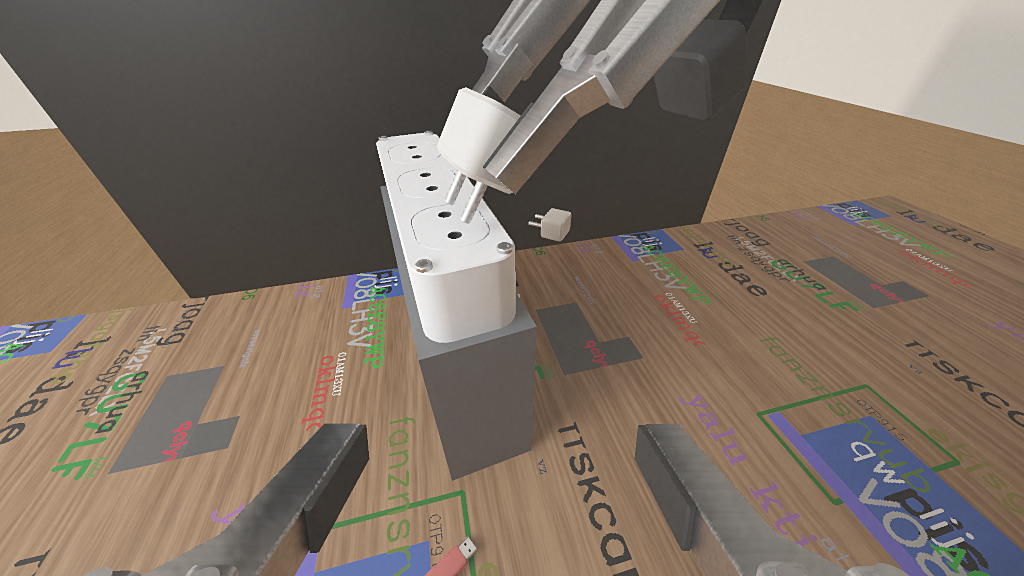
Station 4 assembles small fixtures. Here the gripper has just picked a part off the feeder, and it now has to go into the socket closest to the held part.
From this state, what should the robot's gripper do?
Tilt the part's top 30 degrees left and 11 degrees closer to the camera, pivoting on its tip. Twist it 6 degrees clockwise, as seen from its top. Move the part 0.35 cm left and 0.15 cm farther from the camera. Then guide it straight in.

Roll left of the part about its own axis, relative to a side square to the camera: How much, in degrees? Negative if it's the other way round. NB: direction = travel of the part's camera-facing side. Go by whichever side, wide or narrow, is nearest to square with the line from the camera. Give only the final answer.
-28
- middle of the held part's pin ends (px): (456, 212)
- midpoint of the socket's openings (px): (449, 224)
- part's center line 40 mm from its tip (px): (498, 117)
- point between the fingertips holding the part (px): (474, 161)
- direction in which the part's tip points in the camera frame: [-0.45, 0.82, 0.35]
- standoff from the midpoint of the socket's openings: 0.61 cm
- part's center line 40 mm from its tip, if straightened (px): (443, 107)
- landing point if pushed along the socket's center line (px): (457, 225)
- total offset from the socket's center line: 0.38 cm
